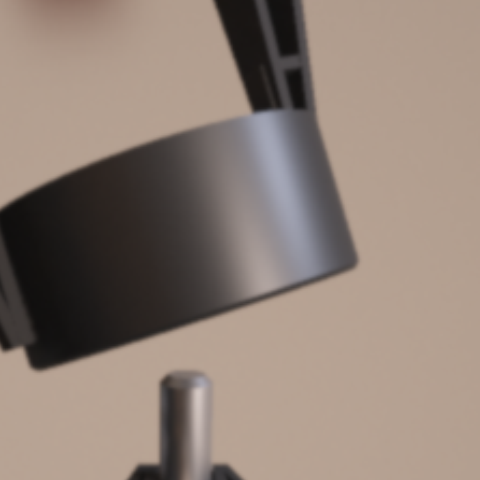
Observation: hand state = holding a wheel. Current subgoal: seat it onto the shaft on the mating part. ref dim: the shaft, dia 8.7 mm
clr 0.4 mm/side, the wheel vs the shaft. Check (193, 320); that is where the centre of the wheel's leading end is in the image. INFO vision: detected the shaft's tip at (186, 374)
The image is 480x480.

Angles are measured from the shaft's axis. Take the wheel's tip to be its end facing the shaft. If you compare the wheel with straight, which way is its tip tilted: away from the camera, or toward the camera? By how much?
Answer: Toward the camera, 8 degrees

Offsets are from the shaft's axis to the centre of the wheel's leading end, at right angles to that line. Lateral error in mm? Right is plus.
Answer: 1.0 mm

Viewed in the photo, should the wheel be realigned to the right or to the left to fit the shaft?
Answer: Left

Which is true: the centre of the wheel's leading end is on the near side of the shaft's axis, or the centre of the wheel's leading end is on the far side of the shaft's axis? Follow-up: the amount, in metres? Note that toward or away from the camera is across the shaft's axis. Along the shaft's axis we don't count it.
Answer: 0.0096 m to the near side

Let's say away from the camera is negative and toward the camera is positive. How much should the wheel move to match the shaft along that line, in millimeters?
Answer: -9.6 mm

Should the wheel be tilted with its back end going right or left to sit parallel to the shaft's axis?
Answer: right

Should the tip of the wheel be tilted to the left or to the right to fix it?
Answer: The tip should be tilted to the left.
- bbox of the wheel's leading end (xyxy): [33, 266, 360, 373]
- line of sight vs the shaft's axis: 77°
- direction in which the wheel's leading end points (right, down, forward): [0.31, 0.95, 0.09]
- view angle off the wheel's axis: 89°
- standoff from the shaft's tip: 0.0103 m
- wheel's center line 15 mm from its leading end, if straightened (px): (195, 215)
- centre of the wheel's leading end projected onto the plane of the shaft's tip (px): (192, 388)
